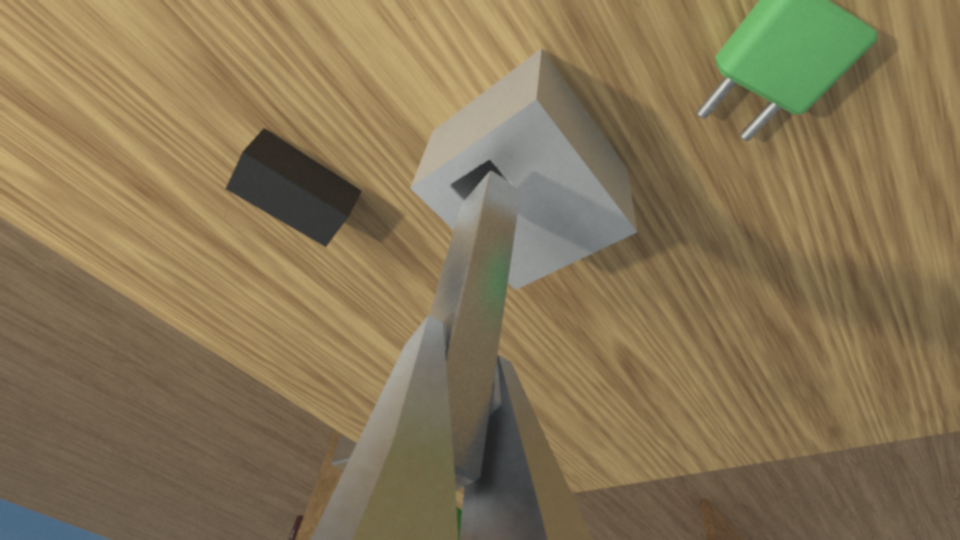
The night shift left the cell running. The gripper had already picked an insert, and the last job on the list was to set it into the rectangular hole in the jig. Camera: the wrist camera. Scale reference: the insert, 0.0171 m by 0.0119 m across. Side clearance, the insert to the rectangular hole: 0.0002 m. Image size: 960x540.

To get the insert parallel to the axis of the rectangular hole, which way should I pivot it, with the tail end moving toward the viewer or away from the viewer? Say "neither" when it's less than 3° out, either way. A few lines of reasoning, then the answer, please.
If it were straight, the insert would be seen about 36° from end-on
It's seen about 35° from end-on
Its tail end leans 36 - 35 = 1° toward the viewer, so its tip points away from the viewer
Answer: neither

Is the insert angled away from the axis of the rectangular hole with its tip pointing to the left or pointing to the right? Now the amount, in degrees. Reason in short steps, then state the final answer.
Tip at (490, 197)
50 mm back along its center line: (465, 313)
If it were straight, that would be at (468, 315)
The difference has a component of 3.4 px to the left
At about 4.08 px/mm, that's 3.4 / 4.08 = 0.8 mm
Its tail end leans asin(0.8 / 50) = 1° that way, so its tip points to the right
Answer: 1° right

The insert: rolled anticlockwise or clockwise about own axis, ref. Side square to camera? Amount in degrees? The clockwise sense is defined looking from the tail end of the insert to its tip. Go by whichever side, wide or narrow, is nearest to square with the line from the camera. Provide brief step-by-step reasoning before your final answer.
Across its tip, its midline runs from (477, 188) to (504, 206)
Square to the camera, that would run from (474, 193) to (506, 200)
So it's rolled about 25° clockwise
Answer: 25° clockwise

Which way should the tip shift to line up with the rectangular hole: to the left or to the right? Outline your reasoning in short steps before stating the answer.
Tip at (490, 197), rectangular hole at (481, 185)
Gap along the axis ≈ 11.0 mm
Pushed straight in, it lands at (494, 178)
Its miss has a component of 11.6 px to the right
Scale that way ≈ 2.98 px/mm
Offset = 11.6 / 2.98 = 3.9 mm
Answer: left

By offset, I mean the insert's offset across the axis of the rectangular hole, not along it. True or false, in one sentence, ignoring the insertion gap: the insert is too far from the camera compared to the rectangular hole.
False, it is not too far from the camera.

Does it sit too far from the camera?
No.

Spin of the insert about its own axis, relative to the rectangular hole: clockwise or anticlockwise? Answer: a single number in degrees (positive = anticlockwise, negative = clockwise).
15
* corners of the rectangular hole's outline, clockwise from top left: (450, 185), (489, 159), (512, 185), (473, 209)
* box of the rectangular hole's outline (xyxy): [450, 159, 512, 209]
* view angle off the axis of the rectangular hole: 35°
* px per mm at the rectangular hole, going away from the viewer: 2.5
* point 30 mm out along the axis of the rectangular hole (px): (468, 243)
